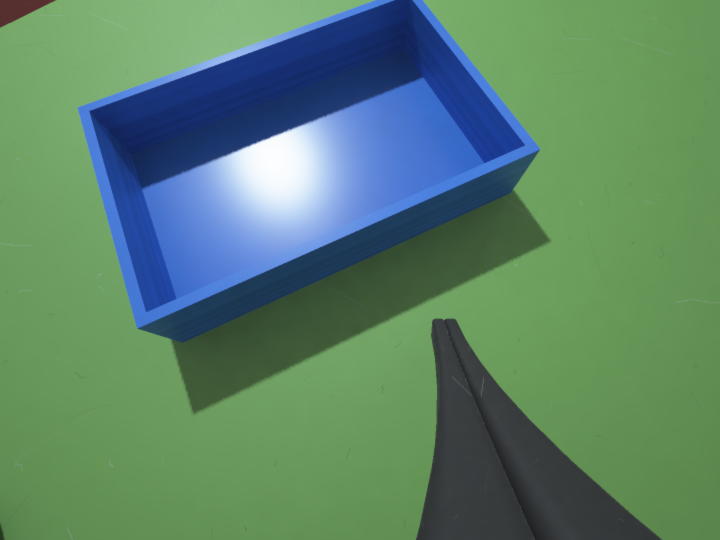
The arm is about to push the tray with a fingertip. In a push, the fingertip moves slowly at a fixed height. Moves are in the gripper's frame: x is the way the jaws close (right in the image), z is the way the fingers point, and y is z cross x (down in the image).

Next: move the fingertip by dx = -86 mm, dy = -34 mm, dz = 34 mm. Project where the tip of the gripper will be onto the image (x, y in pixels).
[229, 211]

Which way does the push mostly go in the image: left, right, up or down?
left

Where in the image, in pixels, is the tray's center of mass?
[307, 160]

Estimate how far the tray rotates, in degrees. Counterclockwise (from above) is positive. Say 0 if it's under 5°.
-26
